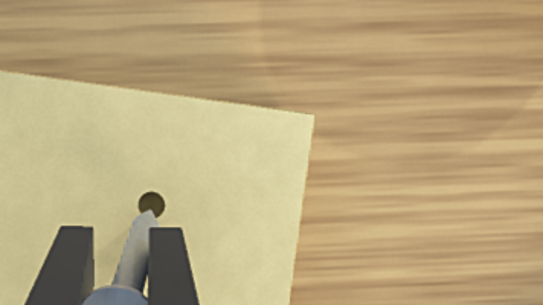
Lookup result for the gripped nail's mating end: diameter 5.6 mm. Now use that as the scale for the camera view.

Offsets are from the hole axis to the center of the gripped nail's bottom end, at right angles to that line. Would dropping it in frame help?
No
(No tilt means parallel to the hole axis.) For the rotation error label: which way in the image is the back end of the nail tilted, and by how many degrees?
Left, 6°
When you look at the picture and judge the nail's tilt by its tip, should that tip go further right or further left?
The tip should go further left.
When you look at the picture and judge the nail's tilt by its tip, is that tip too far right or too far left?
The tip is too far right.
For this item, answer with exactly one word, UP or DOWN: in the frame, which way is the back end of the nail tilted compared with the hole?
DOWN
